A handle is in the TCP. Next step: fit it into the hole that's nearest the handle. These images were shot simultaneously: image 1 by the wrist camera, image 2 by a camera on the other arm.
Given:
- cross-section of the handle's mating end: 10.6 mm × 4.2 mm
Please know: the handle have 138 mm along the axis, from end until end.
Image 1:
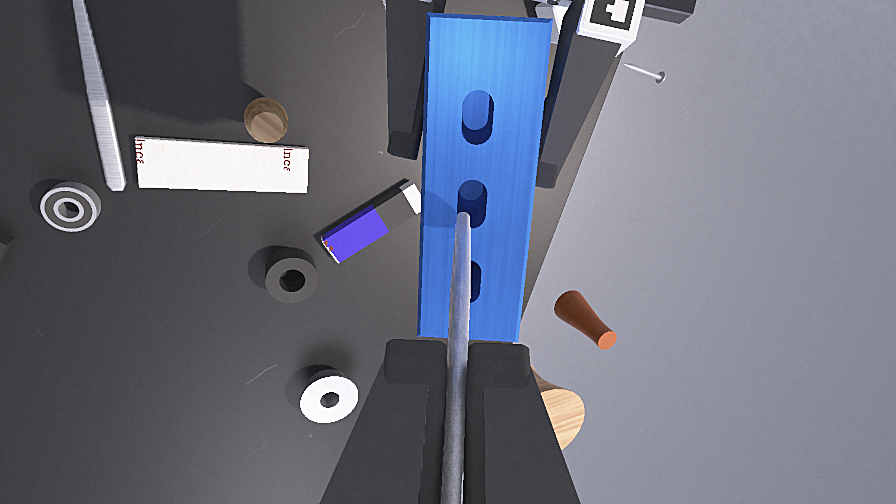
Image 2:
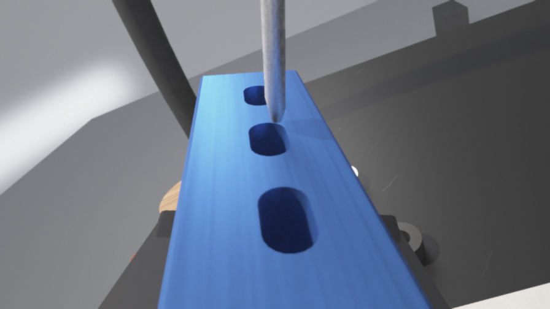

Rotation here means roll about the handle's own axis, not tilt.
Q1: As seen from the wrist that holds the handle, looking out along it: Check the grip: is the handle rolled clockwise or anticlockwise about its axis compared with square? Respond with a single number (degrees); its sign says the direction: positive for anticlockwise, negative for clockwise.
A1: -1
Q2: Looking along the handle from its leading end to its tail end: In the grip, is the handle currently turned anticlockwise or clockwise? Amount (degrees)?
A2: 1° anticlockwise
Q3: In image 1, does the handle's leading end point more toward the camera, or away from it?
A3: Away
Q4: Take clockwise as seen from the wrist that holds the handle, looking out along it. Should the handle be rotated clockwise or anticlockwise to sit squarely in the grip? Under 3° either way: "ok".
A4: ok
